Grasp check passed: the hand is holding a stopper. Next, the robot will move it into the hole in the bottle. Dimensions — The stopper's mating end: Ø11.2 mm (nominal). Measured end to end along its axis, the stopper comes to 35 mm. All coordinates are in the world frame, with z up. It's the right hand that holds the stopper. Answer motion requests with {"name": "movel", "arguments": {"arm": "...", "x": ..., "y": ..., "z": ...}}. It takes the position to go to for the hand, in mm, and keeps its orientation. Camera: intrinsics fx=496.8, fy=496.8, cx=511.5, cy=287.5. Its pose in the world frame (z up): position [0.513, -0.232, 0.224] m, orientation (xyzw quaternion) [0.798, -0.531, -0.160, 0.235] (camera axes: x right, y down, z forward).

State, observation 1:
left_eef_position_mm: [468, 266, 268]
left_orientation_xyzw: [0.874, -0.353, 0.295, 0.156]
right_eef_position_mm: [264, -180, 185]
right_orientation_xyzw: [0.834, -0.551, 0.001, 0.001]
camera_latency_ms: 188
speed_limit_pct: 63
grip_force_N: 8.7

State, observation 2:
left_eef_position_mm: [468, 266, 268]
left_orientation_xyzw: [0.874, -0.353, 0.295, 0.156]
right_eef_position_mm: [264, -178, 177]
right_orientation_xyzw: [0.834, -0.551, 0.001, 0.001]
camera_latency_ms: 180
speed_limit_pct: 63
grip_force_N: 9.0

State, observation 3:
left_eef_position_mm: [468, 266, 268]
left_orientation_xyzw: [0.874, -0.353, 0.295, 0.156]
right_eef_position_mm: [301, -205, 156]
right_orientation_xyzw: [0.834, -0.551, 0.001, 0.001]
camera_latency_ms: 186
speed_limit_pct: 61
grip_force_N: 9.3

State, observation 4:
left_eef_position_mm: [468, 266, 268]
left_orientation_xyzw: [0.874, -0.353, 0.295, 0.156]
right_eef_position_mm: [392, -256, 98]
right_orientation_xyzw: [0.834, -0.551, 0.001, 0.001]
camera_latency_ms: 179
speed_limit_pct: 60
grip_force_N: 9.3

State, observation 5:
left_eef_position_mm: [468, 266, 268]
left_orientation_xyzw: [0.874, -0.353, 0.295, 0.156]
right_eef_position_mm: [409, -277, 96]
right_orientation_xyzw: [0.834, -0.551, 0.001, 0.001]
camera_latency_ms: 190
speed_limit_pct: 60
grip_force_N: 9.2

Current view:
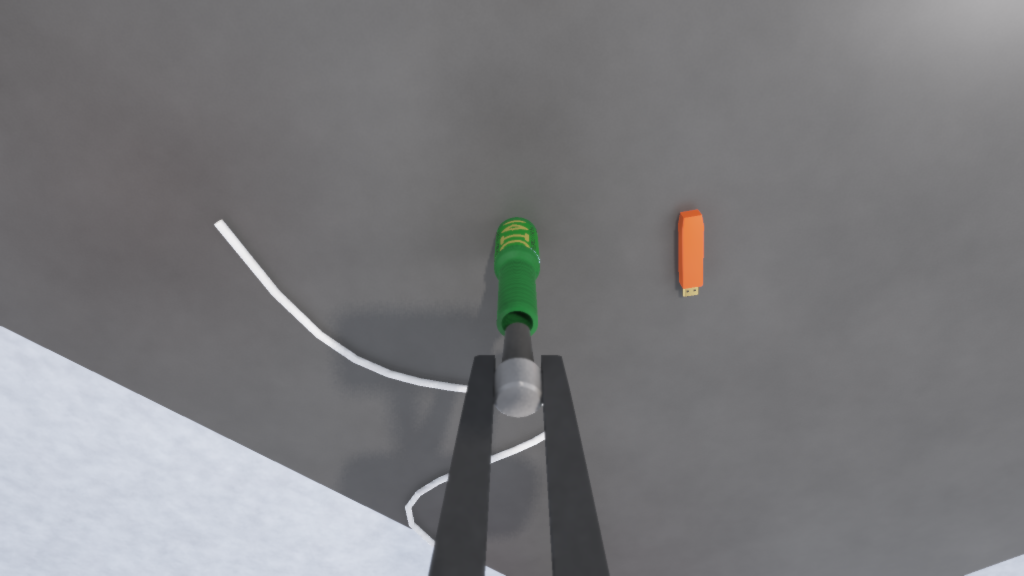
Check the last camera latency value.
190 ms
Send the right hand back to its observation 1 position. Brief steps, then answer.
Now at [409, -277, 96]
Move by [-145, 97, 89]
x: 409 - 145 = 264
y: -277 + 97 = -180
z: 96 + 89 = 185
Answer: {"name": "movel", "arguments": {"arm": "right", "x": 264, "y": -180, "z": 185}}
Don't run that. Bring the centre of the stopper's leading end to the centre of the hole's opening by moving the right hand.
{"name": "movel", "arguments": {"arm": "right", "x": 409, "y": -277, "z": 91}}
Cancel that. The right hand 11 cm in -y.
{"name": "movel", "arguments": {"arm": "right", "x": 409, "y": -387, "z": 96}}
